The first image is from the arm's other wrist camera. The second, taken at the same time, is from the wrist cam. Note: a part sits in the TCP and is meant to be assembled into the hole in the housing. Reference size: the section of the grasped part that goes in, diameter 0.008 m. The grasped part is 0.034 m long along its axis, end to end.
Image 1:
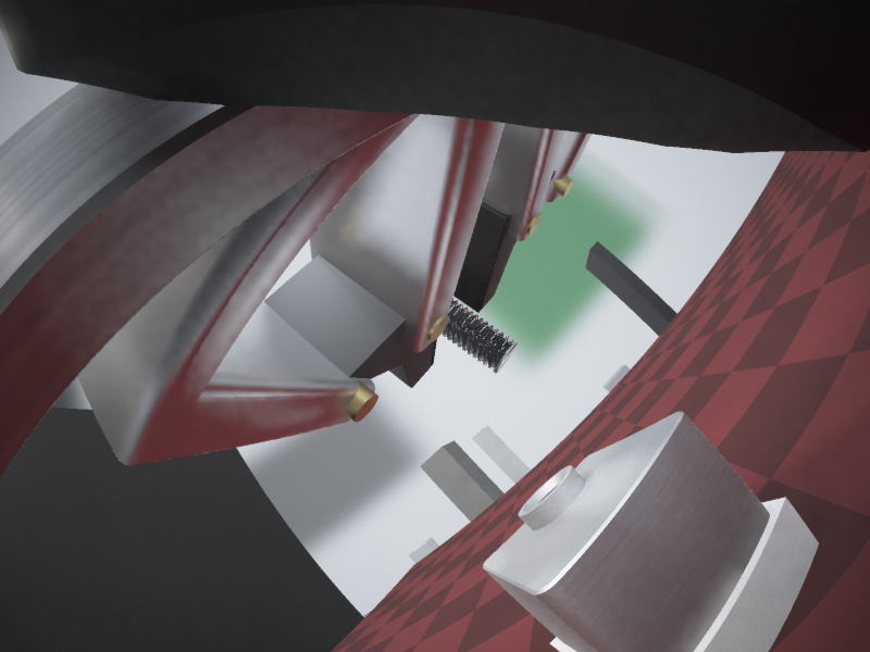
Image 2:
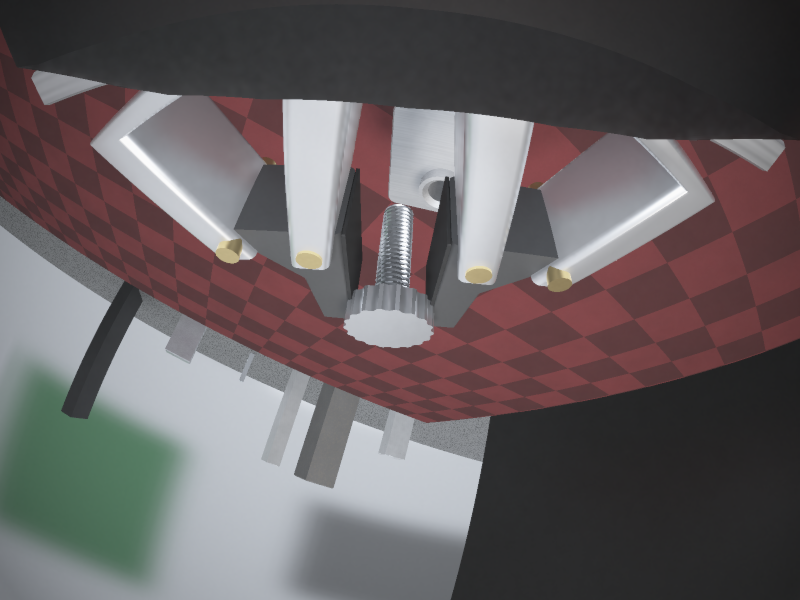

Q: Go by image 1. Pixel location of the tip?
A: [507, 358]
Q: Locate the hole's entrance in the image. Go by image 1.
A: [544, 490]
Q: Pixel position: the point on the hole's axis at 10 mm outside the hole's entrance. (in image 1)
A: [514, 459]
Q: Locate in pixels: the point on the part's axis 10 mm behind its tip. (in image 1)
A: [467, 330]
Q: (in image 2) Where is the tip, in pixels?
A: [398, 213]
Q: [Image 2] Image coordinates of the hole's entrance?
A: [441, 195]
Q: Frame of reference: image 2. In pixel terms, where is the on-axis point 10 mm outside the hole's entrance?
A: [435, 214]
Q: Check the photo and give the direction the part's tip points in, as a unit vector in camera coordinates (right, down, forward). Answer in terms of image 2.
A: [0.06, -0.87, 0.50]
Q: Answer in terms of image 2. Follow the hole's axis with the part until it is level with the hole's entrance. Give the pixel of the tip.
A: [418, 158]
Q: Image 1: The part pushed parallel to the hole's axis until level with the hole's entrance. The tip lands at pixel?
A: [597, 450]
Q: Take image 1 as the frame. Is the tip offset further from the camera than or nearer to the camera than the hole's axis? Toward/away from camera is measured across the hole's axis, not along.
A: nearer
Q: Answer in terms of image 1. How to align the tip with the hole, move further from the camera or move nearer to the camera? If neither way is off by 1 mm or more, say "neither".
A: further
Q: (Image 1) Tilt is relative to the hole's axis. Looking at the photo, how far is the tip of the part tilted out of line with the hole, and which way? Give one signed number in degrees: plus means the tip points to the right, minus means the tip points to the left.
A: 10°
